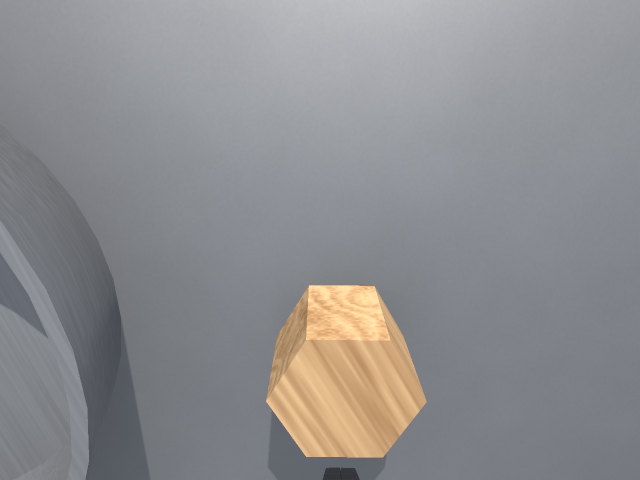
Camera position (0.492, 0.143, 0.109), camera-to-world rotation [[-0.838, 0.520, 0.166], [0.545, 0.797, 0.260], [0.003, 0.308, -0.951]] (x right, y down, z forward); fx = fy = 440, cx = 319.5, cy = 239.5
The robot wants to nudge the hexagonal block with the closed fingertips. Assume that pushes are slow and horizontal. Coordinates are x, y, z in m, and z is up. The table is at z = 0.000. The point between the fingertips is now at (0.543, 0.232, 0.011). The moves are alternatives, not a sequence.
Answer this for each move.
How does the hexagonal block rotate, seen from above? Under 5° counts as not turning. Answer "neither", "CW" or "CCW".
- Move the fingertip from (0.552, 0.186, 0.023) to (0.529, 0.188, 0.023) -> CW
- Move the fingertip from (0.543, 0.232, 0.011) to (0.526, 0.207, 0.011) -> neither
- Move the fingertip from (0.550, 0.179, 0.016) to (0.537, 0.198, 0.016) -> CCW
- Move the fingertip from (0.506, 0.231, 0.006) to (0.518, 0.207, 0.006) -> neither
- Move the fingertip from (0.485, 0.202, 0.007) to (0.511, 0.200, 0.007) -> neither
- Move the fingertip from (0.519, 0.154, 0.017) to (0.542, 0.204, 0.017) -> CCW
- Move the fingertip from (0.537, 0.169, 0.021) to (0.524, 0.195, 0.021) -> neither
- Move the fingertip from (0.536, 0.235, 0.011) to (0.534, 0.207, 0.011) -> CW
